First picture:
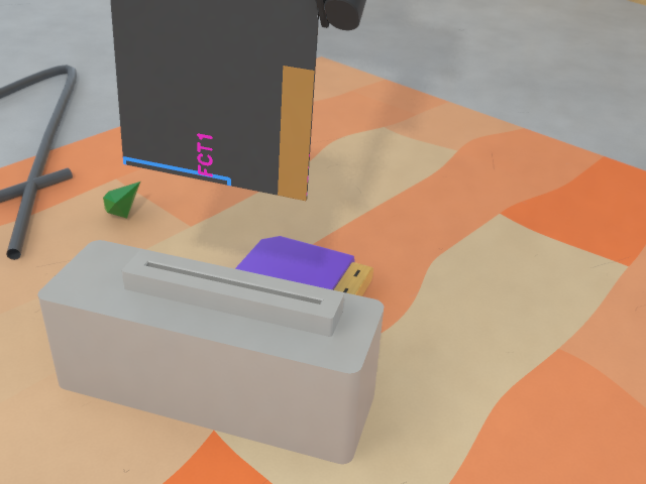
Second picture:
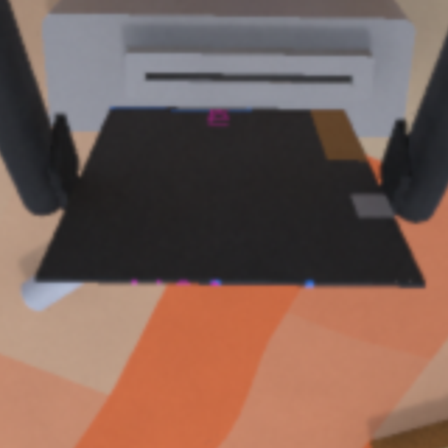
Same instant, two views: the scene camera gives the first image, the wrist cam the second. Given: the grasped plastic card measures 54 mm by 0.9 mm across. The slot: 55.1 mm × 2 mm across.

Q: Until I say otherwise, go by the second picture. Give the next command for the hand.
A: Swing the grasped plastic card's rear end 3.7° away from the camera, pivoting on its leading end. Move the grasped plastic card 5 mm right and 2 mm away from the camera. Then guide it straight in.
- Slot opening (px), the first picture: x=231, y=281
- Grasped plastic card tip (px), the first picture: x=212, y=181
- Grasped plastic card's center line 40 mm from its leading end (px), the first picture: x=211, y=35
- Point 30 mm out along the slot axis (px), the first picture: x=227, y=193
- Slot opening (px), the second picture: x=248, y=77
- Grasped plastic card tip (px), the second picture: x=227, y=109
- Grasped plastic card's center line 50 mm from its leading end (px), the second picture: x=228, y=188
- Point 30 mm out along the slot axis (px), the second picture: x=250, y=117
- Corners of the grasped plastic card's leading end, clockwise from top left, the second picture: x=116, y=106, x=338, y=109, x=338, y=112, x=116, y=109
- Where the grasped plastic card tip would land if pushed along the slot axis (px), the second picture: x=228, y=69
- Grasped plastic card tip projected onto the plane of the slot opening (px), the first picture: x=217, y=273
